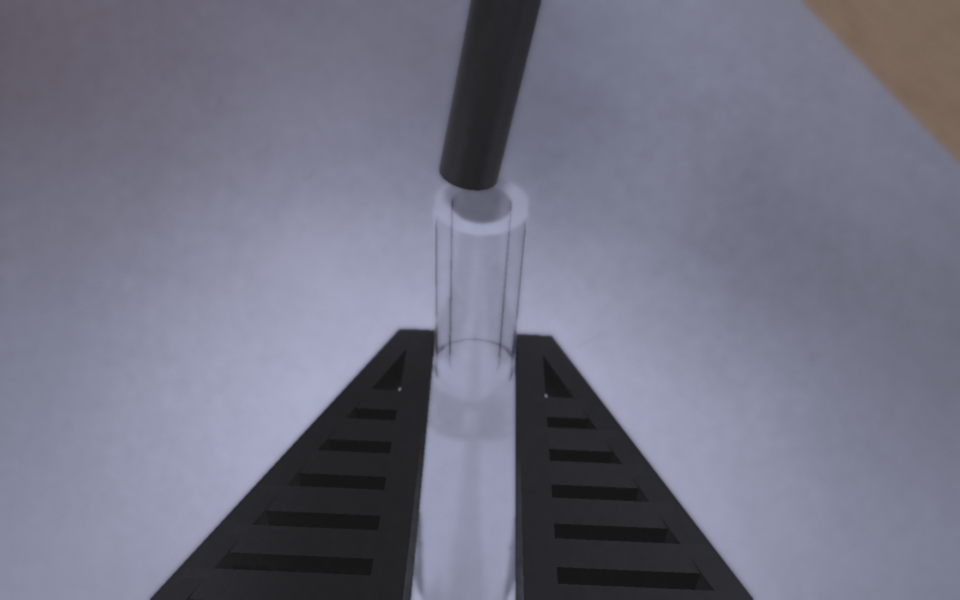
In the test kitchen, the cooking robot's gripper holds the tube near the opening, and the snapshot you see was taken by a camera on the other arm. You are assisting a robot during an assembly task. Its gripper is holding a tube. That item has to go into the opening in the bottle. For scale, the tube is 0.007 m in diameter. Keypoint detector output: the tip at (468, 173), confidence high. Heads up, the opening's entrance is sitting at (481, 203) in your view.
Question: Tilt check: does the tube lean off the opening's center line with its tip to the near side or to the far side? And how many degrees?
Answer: Near side, 5.6 deg
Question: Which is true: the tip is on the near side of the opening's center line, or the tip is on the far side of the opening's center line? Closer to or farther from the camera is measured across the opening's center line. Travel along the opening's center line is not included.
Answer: Near side
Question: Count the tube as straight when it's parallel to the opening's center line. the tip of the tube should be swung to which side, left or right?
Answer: right
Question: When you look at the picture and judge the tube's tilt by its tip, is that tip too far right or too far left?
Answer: The tip is too far left.
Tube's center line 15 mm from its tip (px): (495, 50)
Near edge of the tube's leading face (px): (468, 190)
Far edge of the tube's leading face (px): (468, 158)
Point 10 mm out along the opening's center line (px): (484, 136)
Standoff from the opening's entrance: 8 mm
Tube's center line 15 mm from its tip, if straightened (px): (472, 54)
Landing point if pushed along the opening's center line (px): (466, 226)
